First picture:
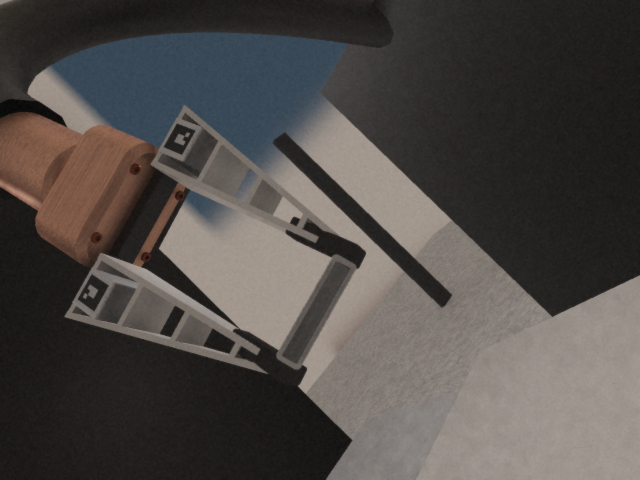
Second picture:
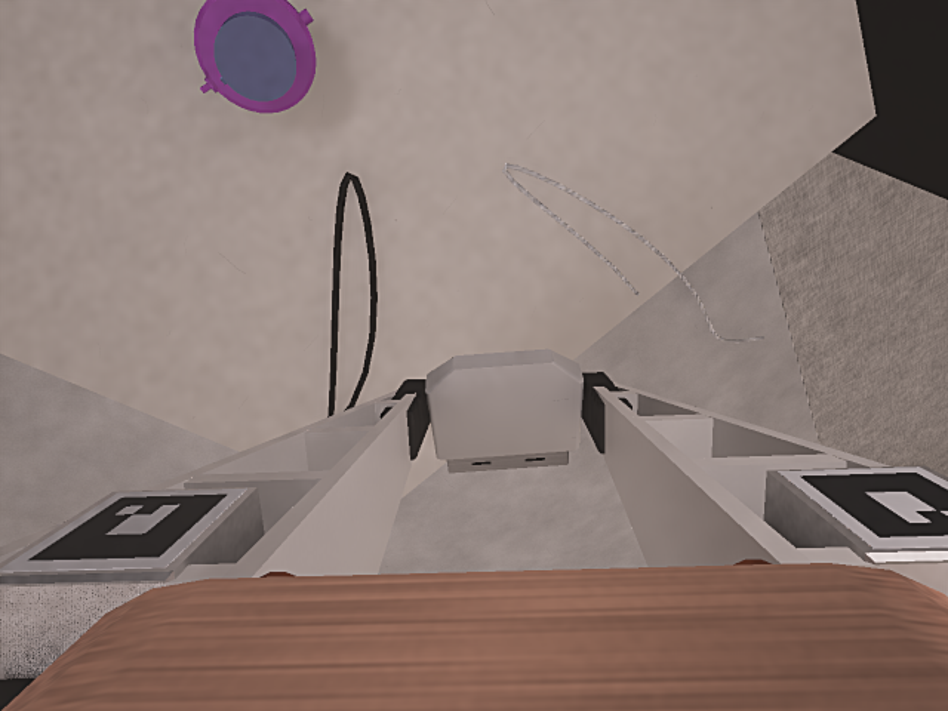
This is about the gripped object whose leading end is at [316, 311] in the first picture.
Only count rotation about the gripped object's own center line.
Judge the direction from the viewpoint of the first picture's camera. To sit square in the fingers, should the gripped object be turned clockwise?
No

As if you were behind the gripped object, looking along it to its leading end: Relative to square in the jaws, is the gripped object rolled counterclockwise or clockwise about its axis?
Counterclockwise

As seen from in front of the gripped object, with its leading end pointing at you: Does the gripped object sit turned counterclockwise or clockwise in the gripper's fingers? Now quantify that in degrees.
Clockwise, 3 degrees

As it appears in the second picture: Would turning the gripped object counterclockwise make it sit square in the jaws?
No

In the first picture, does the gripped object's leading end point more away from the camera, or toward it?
Toward
